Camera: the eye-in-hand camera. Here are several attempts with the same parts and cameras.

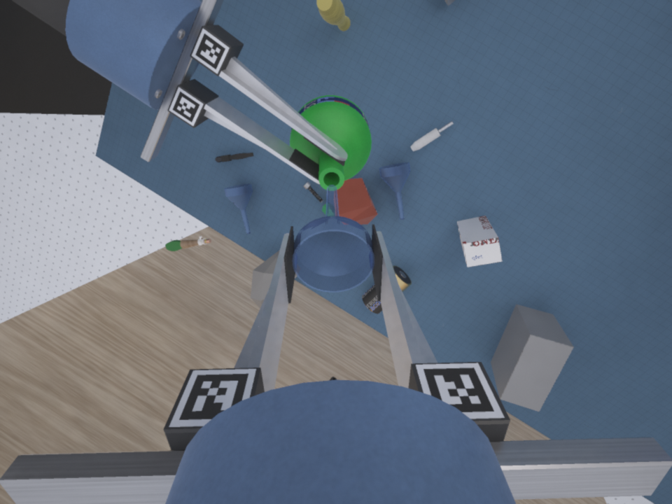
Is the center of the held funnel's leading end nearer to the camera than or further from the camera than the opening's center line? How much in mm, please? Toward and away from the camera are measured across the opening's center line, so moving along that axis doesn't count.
0 mm

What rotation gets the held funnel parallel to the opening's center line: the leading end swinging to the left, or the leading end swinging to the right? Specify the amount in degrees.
0 deg

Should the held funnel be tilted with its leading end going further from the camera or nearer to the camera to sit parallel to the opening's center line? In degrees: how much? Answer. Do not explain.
0 deg
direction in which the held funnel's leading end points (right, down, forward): [-0.02, -0.62, 0.78]
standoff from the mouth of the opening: 12 mm

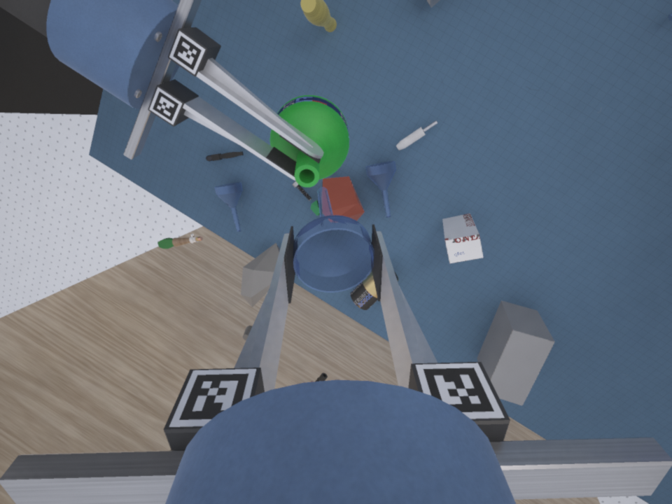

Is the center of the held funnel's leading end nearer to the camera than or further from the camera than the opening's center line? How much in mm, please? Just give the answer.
nearer, 2 mm

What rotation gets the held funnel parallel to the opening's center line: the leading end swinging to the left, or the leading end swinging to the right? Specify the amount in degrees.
right, 5 deg

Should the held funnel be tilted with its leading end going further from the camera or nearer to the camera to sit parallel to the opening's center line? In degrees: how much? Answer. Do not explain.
nearer, 2 deg
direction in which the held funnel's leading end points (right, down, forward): [-0.11, -0.60, 0.79]
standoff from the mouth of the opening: 21 mm

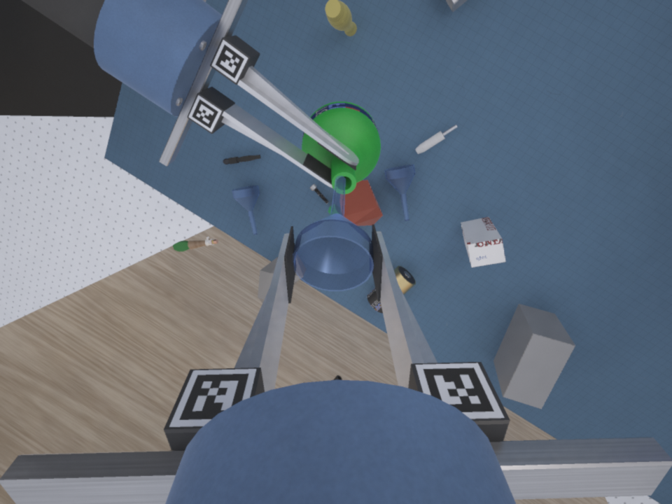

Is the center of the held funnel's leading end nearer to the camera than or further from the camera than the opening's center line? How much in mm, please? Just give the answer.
nearer, 12 mm

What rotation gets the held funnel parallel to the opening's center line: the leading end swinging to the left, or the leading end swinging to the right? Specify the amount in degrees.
left, 5 deg

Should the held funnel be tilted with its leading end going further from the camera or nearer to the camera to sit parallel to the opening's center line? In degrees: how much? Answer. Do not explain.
further, 6 deg
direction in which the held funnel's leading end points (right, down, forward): [0.06, -0.71, 0.70]
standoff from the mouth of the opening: 19 mm
